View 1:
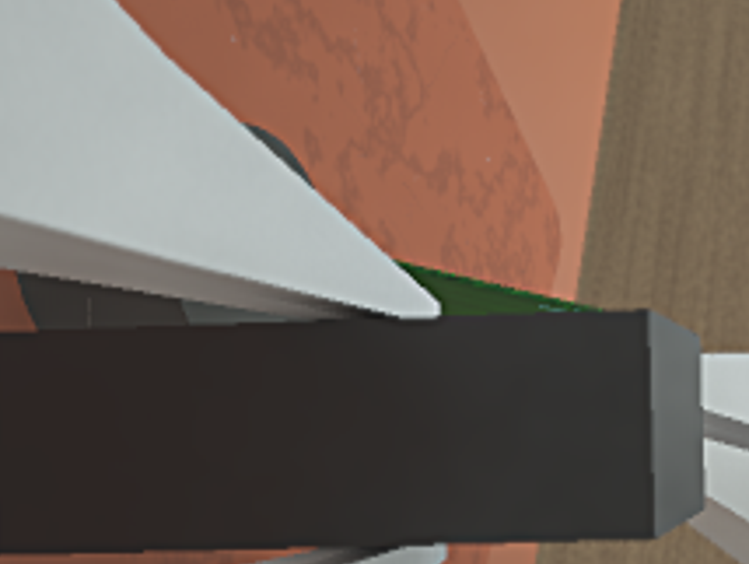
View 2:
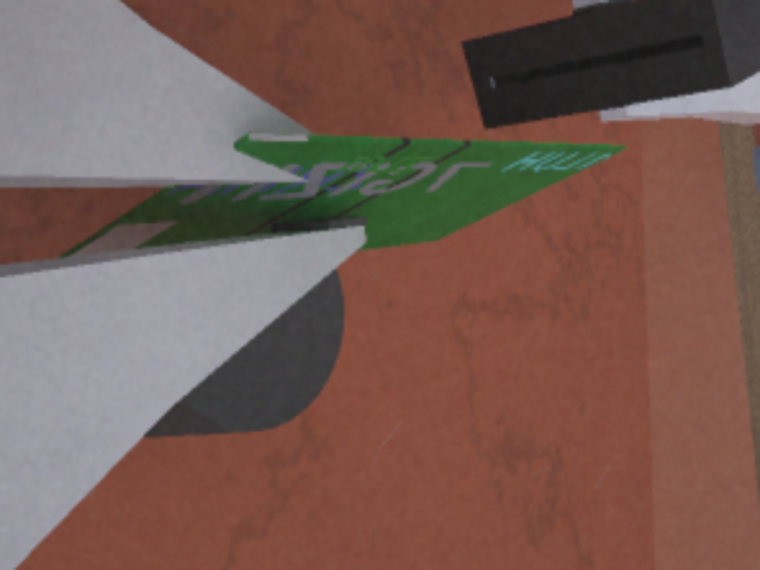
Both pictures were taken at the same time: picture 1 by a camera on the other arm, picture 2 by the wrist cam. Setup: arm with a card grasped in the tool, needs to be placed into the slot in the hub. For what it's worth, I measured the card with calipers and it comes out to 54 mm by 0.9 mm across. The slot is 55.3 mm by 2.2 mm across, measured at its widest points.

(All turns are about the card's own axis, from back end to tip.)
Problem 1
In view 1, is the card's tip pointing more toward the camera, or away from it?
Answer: toward

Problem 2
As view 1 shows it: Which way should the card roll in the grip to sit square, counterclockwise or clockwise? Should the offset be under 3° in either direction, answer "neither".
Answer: counterclockwise
